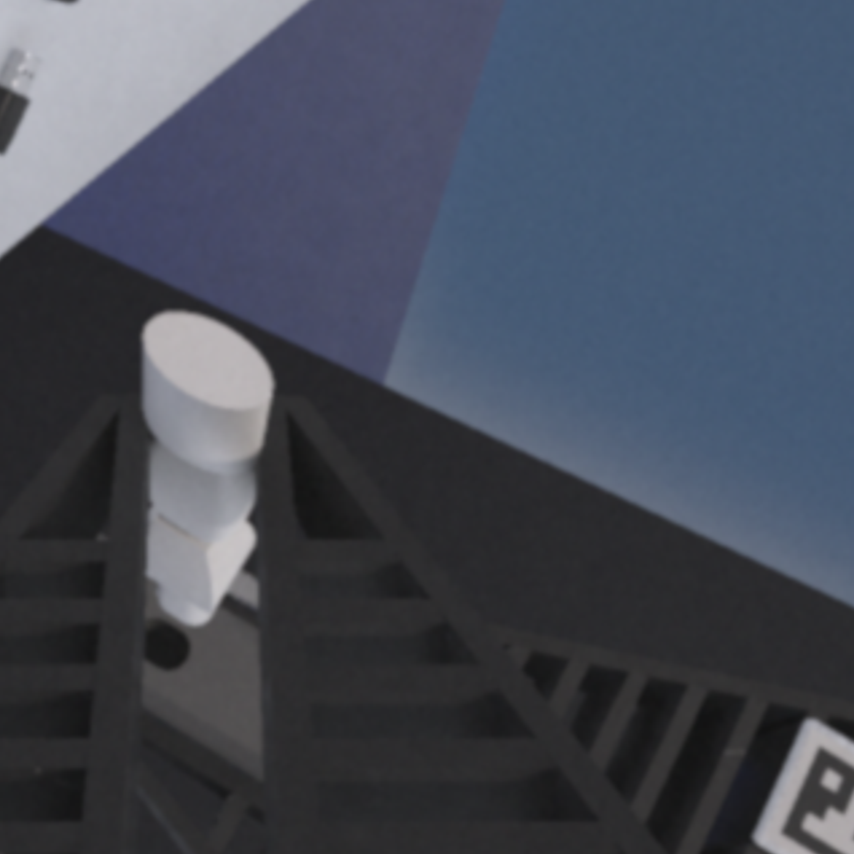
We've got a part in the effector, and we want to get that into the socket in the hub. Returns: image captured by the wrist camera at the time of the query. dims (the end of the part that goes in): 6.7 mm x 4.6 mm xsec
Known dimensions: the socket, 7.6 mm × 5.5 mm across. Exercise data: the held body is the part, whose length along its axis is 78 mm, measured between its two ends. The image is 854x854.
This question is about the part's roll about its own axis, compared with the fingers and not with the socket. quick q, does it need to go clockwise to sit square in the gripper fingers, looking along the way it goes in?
no
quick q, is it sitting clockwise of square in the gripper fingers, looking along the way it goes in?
yes
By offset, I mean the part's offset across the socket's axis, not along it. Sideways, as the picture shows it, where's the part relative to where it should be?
Too far right
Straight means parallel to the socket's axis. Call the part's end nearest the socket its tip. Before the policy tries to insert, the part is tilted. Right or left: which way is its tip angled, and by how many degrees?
Left, 2 degrees
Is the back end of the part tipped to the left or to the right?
right
